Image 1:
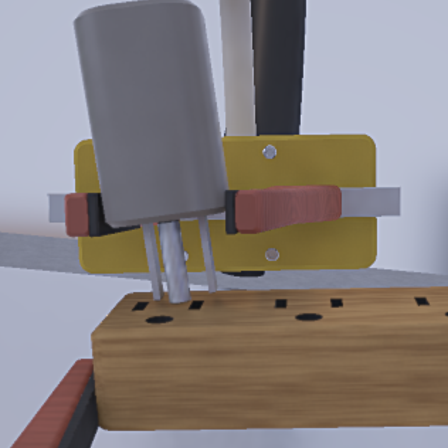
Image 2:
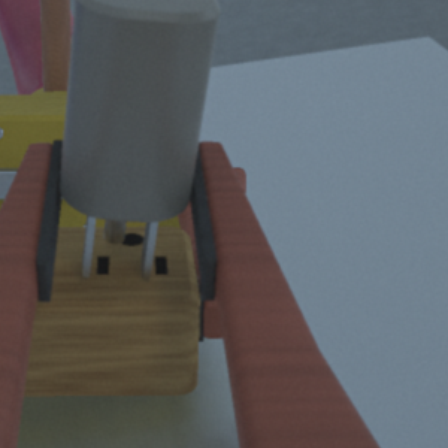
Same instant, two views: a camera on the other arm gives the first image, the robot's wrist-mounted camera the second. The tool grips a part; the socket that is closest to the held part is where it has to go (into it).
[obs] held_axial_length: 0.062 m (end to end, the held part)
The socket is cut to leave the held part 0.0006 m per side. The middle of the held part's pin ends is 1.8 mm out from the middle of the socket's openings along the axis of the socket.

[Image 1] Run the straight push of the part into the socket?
Not yet. Tilt the part's tail end 5 degrees right and 7 degrees closer to the camera, pivoting on its tip. Twist it 3 degrees clockwise, as seen from its tail end. Shift the part 4.5 mm left and 3.3 mm closer to the camera. Then push it straight in.
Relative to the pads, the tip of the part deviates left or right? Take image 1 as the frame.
right
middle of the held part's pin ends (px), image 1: (184, 299)
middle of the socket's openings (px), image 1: (164, 312)
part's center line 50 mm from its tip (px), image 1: (149, 74)
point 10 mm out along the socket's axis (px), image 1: (161, 268)
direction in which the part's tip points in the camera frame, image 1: [0.13, 0.98, 0.13]
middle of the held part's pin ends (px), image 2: (114, 255)
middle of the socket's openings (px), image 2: (131, 252)
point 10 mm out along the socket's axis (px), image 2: (131, 213)
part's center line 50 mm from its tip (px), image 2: (140, 47)
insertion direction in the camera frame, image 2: [0.01, 0.95, 0.31]
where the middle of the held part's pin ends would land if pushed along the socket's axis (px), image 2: (114, 262)
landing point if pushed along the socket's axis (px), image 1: (184, 306)
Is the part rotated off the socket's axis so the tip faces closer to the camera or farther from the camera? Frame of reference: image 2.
farther
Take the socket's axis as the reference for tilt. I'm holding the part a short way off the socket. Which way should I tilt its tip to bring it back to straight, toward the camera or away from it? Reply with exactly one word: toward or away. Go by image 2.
toward
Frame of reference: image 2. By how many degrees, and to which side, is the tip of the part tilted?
6° to the left
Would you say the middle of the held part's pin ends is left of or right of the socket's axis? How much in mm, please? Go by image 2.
left, 3.8 mm
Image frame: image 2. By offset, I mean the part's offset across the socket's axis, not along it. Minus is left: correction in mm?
3.8 mm
